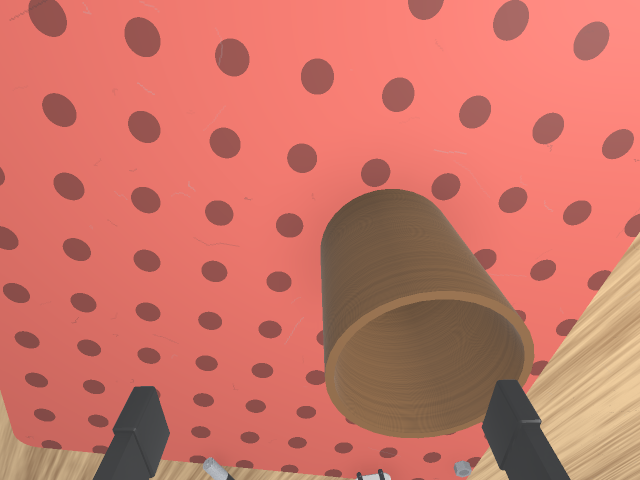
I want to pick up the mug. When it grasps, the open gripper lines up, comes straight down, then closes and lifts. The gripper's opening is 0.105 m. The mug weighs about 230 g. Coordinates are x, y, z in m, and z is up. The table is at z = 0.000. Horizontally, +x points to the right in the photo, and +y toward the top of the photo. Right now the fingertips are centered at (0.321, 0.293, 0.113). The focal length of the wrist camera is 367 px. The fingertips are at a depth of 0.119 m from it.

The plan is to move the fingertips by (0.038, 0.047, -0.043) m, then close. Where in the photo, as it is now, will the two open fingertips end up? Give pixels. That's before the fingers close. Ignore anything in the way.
(284, 220) and (570, 217)

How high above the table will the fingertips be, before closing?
0.070 m

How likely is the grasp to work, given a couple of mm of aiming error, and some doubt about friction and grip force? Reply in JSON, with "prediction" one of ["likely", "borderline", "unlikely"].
{"prediction": "unlikely"}

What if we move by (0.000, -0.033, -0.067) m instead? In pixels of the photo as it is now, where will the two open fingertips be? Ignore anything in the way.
(221, 337) and (421, 334)
